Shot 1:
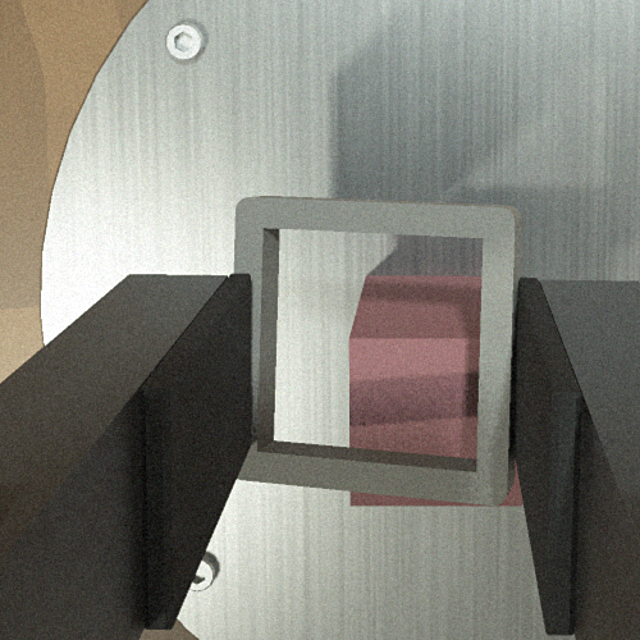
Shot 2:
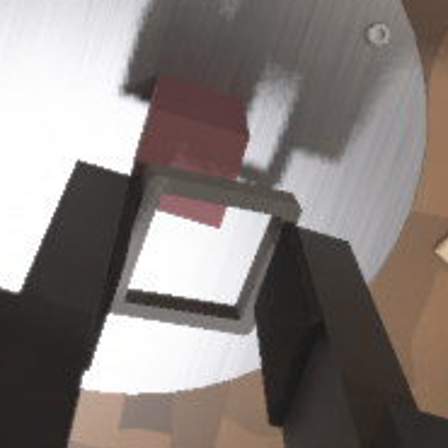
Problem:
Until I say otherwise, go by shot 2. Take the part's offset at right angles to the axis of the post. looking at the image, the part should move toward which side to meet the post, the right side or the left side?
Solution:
the left side
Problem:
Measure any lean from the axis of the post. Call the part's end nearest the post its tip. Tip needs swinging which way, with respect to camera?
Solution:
Away from the camera.
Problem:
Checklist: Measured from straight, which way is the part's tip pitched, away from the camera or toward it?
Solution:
The tip is pitched 10.4° toward the camera.
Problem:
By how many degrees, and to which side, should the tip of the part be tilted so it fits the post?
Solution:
10.9° to the right
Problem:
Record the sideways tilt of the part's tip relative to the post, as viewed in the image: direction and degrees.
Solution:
Left, 10.9°
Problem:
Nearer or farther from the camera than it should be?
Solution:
farther
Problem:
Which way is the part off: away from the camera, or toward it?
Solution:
away
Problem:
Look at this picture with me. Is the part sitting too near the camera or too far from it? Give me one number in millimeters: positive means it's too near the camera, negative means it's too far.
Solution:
-12.6 mm
